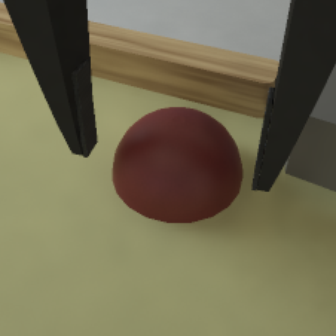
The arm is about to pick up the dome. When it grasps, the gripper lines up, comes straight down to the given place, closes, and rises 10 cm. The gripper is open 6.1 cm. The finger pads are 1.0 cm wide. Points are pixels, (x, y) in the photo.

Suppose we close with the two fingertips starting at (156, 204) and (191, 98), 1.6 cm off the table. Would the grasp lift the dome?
No
